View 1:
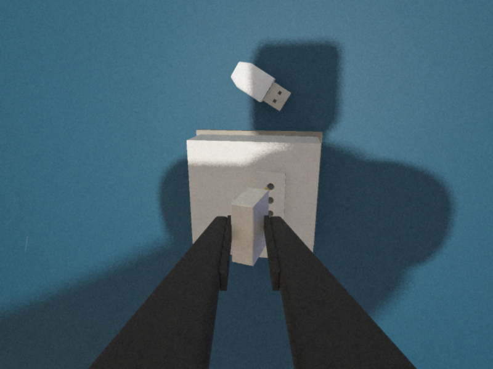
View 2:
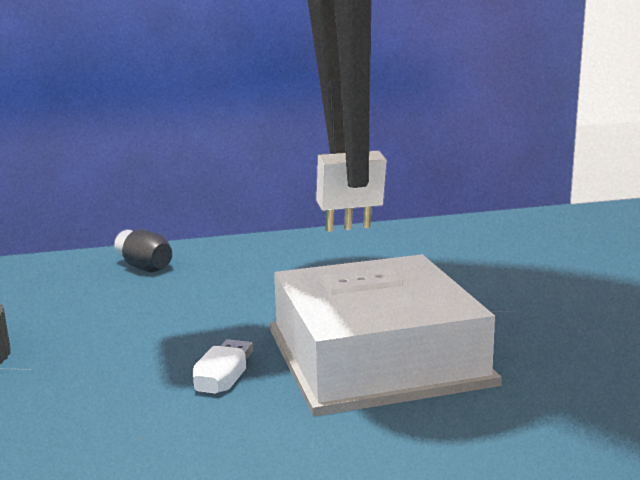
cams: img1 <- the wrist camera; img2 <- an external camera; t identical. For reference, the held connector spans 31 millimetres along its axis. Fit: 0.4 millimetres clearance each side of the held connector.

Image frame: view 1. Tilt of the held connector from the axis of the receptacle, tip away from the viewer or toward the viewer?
toward

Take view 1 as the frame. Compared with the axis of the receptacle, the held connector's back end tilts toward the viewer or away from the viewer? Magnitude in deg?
away, 3°

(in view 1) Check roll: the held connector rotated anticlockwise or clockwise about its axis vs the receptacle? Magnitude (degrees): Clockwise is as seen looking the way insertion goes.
0°

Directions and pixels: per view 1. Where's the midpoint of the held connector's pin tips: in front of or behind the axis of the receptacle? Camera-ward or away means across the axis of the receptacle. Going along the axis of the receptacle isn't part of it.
in front

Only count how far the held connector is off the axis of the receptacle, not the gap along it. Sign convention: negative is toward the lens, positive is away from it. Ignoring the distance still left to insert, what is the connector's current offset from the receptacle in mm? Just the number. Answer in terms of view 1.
-5.4

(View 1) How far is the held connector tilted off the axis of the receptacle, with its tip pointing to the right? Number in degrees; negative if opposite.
11

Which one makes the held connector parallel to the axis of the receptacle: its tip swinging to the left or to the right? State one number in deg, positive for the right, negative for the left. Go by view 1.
-11
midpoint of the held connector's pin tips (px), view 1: (265, 206)
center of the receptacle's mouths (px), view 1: (270, 200)
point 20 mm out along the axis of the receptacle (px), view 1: (266, 214)
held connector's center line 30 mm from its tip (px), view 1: (243, 234)
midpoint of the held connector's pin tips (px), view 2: (347, 228)
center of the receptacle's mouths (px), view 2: (361, 277)
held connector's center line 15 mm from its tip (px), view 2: (349, 194)
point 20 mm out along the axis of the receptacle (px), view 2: (360, 232)
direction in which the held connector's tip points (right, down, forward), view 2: [-0.04, 0.87, 0.49]
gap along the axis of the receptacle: 22.6 mm
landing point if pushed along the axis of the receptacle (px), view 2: (348, 279)
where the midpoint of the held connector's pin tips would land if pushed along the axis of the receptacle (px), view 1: (269, 191)

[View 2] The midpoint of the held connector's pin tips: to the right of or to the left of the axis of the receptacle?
left

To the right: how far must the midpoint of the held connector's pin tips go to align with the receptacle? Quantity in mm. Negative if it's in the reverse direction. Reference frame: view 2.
5.3

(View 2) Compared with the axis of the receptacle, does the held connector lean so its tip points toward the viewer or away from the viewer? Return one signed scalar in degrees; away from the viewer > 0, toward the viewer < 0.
11

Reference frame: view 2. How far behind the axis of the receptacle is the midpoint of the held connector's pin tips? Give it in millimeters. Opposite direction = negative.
-1.9

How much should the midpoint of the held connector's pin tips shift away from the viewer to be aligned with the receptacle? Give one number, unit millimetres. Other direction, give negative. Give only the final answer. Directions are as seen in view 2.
1.9
